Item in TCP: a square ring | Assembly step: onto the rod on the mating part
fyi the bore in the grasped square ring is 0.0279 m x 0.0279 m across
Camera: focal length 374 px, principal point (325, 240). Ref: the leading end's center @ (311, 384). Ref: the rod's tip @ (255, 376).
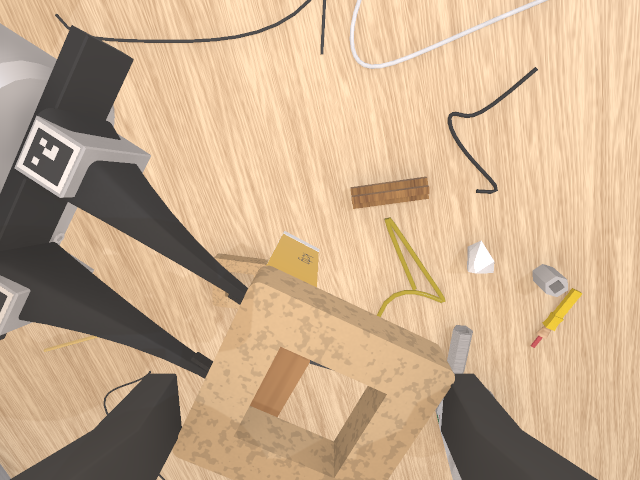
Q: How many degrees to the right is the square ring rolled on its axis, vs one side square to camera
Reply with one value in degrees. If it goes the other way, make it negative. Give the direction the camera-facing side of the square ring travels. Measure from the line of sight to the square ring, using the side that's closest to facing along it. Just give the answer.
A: 22
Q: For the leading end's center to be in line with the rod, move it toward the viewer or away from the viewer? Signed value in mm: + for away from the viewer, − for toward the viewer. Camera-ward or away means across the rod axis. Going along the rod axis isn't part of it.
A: 7.4
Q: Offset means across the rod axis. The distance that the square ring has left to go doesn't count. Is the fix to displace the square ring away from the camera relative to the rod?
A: Yes
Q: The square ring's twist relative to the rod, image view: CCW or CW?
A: CCW
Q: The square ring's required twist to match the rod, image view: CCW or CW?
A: CW
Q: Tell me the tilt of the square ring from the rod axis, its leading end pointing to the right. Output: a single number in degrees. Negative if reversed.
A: 1
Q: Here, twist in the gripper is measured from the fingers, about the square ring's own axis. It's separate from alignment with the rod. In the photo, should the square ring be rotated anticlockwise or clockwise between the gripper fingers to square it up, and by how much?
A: It should be rotated 26° anticlockwise between the fingers.
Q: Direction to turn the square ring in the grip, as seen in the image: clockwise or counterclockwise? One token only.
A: counterclockwise
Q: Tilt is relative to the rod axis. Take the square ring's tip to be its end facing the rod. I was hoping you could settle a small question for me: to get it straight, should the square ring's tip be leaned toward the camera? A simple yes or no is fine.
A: No
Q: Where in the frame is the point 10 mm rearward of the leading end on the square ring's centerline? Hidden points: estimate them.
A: (309, 409)
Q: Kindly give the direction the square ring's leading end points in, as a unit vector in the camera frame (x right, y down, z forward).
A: [0.01, -0.25, 0.97]
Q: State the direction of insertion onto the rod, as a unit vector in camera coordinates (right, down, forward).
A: [0.00, -0.21, 0.98]
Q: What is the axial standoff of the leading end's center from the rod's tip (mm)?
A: 10.3
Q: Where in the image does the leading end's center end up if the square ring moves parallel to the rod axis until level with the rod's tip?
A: (312, 364)
